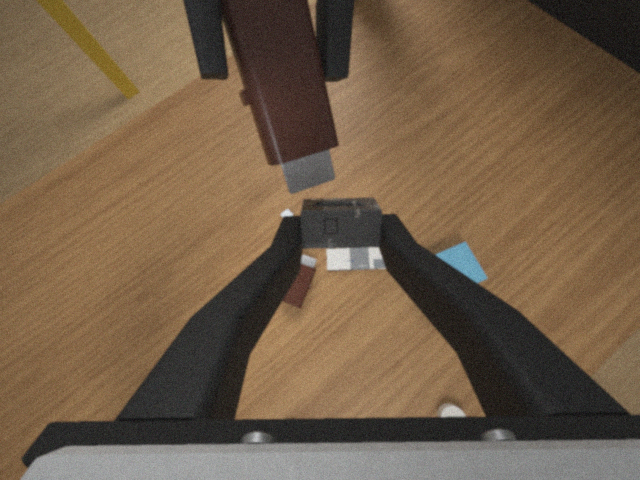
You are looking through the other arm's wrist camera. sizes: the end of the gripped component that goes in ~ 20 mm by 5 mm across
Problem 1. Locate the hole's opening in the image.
(339, 203)

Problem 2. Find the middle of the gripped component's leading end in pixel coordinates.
(311, 186)

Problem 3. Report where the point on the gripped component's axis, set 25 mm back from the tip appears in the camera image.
(294, 120)

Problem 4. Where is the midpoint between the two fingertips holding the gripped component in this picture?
(276, 78)

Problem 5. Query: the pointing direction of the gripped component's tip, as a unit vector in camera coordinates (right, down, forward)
[0.24, 0.89, 0.38]

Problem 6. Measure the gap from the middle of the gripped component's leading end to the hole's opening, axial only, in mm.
7

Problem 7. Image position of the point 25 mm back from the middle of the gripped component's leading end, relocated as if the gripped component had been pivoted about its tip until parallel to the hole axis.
(309, 118)

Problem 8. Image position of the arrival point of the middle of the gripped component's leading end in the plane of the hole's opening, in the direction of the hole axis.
(312, 203)

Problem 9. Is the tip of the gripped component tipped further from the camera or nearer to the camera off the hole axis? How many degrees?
1° nearer

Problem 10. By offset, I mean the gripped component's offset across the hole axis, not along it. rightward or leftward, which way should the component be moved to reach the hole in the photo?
rightward

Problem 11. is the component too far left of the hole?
yes

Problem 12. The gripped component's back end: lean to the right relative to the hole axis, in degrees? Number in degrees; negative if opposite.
-13

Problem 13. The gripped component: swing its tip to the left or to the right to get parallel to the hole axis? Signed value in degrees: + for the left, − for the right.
13

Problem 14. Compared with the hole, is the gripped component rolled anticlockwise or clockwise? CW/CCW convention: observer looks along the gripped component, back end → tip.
anticlockwise

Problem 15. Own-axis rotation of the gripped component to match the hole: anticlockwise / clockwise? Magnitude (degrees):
22° clockwise

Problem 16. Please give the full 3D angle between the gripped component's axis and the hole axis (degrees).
13
